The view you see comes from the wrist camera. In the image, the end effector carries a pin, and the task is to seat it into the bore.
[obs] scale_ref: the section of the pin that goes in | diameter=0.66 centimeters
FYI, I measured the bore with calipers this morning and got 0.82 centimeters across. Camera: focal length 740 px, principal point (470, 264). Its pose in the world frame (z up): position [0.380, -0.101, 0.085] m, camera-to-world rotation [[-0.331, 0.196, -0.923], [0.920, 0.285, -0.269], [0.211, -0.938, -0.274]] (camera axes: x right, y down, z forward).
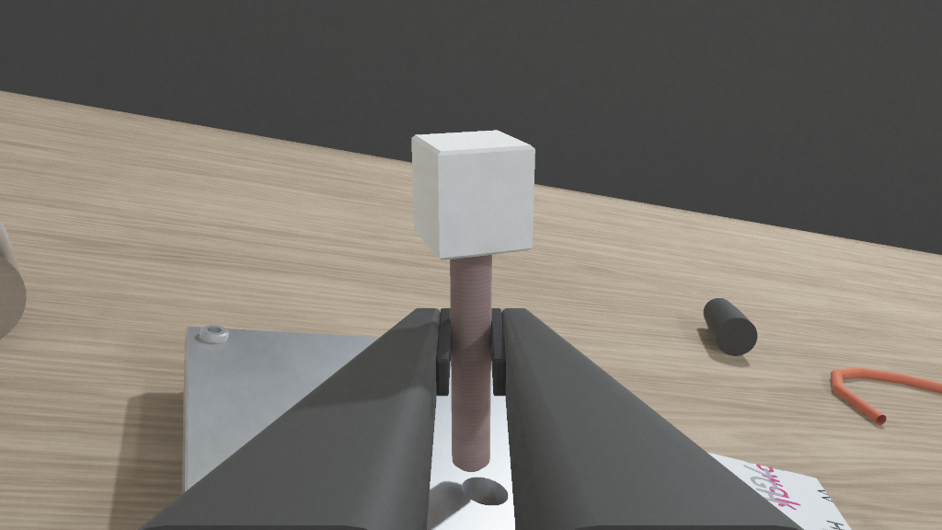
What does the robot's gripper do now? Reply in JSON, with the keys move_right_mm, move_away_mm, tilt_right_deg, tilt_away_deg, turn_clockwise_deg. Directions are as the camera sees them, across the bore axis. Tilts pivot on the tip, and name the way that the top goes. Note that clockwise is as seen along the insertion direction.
{"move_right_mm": 3.4, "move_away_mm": -1.4, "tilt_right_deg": 11, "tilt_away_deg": 5, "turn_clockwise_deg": 0}

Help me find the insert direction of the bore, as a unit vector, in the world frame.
[0.00, 0.00, -1.00]

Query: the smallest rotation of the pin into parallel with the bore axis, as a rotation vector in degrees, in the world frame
[-10, -7, 0]

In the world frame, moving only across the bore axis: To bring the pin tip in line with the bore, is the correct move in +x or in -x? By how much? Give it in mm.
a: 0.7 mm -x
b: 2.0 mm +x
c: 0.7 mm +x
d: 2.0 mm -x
c

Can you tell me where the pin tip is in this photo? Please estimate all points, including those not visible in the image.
(471, 464)

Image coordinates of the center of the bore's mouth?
(485, 491)

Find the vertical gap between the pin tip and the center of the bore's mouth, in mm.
3.4

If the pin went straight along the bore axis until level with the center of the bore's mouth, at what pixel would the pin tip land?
(466, 481)
